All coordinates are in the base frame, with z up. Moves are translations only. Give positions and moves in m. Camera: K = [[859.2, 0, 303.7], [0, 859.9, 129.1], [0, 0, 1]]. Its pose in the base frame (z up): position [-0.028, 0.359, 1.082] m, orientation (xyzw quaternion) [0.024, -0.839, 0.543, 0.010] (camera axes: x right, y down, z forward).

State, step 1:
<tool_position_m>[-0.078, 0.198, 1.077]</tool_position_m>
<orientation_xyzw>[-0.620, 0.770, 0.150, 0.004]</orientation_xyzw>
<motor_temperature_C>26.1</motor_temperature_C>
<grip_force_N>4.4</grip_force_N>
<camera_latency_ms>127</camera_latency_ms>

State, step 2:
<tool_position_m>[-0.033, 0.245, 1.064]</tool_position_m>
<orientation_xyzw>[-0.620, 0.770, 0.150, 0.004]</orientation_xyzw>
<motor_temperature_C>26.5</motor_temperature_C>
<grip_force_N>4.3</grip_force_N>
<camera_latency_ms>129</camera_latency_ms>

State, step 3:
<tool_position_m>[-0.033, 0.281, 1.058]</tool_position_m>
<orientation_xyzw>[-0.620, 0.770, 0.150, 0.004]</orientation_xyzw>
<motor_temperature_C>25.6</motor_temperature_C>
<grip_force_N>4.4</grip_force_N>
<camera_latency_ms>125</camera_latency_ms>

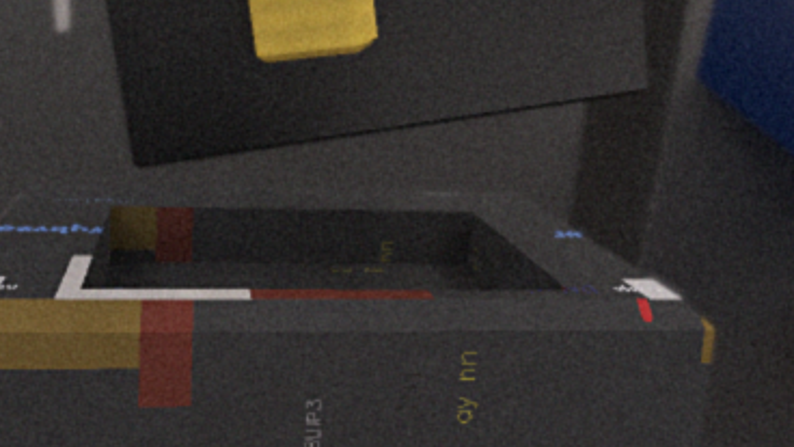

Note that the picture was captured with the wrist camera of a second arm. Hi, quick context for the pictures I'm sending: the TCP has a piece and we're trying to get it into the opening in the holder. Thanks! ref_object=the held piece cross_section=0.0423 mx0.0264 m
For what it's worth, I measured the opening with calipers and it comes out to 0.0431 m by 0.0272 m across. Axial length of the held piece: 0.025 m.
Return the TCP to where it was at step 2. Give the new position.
[-0.033, 0.245, 1.064]

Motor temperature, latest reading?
25.6 C

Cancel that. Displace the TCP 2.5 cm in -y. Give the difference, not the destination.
[0.000, -0.025, 0.000]

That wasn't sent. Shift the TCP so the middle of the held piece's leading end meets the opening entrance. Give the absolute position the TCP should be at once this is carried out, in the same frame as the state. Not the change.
[-0.028, 0.281, 1.043]
